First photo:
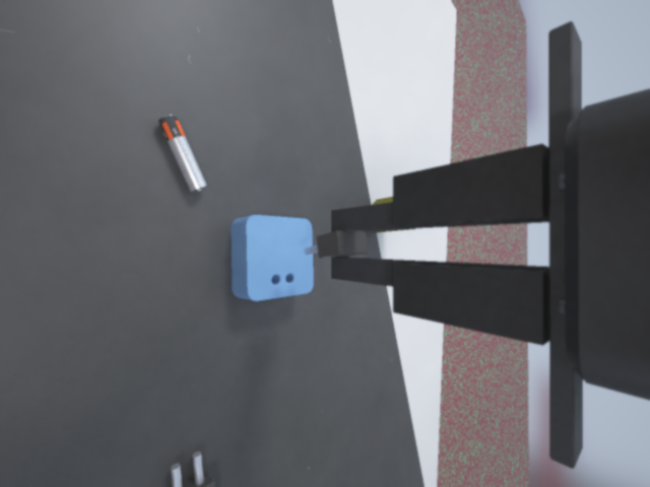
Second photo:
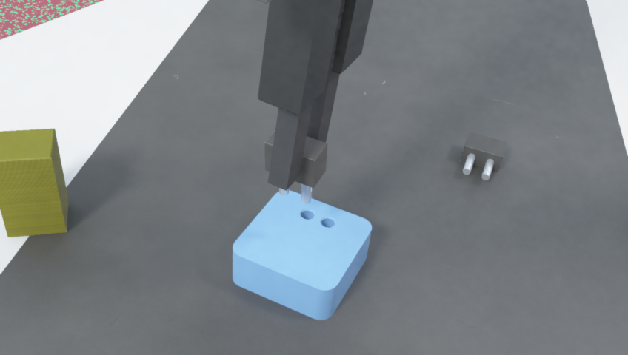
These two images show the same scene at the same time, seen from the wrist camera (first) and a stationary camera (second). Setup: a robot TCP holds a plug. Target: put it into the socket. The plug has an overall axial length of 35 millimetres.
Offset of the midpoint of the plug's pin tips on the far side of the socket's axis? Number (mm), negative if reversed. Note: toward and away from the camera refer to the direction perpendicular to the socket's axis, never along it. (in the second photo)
-16
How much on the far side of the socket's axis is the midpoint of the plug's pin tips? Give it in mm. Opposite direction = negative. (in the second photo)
-16
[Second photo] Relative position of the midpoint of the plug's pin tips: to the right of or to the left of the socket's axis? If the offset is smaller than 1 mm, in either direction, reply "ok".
left
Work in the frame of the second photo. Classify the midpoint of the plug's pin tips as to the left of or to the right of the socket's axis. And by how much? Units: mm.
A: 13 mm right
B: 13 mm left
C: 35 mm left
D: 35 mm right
B
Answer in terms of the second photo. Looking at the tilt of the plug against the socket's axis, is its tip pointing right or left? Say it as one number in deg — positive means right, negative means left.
+2
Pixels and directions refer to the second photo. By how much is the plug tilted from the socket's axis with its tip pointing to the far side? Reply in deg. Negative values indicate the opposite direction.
+6
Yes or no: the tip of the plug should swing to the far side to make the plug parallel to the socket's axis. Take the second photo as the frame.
no
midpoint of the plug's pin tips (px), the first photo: (313, 250)
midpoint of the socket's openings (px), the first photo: (283, 279)
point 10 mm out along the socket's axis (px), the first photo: (292, 279)
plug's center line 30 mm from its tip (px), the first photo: (347, 243)
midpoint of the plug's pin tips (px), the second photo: (295, 196)
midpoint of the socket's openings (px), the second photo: (317, 217)
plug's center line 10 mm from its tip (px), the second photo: (295, 181)
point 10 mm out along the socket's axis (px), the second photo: (319, 203)
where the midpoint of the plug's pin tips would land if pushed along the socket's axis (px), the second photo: (291, 236)
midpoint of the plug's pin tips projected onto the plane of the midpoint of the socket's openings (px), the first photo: (289, 251)
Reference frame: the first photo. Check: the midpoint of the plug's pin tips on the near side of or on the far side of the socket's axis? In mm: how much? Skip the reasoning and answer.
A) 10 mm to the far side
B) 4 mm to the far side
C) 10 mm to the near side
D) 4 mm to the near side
B
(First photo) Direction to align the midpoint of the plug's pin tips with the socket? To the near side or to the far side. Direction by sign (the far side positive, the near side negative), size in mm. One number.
-4
